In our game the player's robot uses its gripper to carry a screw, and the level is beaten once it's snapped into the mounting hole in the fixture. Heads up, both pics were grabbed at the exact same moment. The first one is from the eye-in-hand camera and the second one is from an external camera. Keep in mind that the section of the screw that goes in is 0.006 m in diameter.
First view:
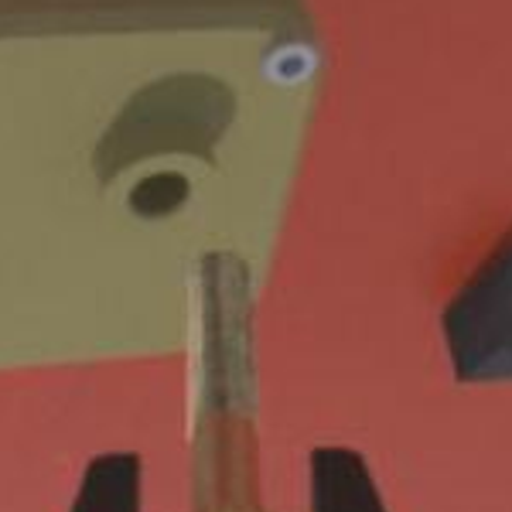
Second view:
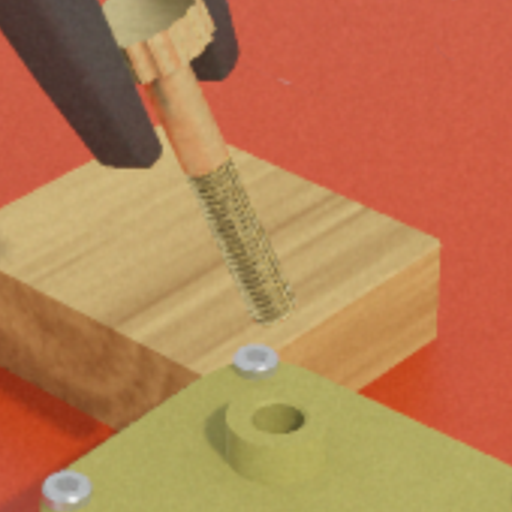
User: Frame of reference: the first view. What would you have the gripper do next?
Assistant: Tilt the screw's rear end 9 degrees right and 19 degrees away from the camera, pivoting on its tip. Move the screw 3.8 mm left and 2.0 mm away from the camera. Then guide it straight in.
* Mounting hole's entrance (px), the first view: [161, 196]
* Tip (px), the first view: [220, 273]
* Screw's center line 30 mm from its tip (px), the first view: [226, 500]
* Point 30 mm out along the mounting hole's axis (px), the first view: [227, 460]
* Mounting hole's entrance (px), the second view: [278, 415]
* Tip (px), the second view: [274, 311]
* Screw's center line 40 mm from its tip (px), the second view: [148, 36]
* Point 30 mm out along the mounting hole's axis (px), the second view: [280, 203]
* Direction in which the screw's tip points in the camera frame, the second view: [0.33, 0.79, 0.52]
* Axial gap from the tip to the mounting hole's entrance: 12.3 mm
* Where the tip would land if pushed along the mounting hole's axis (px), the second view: [273, 395]
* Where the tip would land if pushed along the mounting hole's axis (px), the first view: [193, 173]

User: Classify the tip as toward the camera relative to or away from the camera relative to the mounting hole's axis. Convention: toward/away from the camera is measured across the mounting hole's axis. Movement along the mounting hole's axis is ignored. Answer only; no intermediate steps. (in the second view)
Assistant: Away
